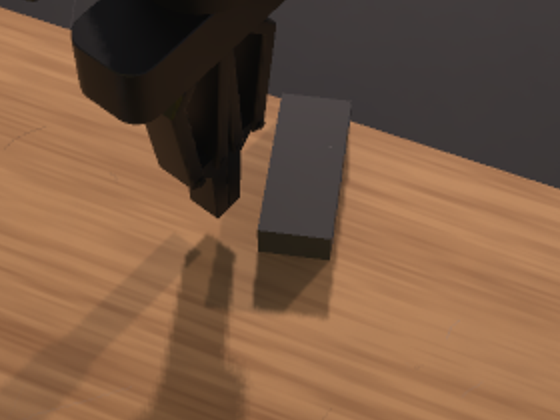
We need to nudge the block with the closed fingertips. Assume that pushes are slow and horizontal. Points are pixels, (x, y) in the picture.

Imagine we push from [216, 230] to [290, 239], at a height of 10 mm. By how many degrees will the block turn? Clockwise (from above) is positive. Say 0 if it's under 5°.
-27
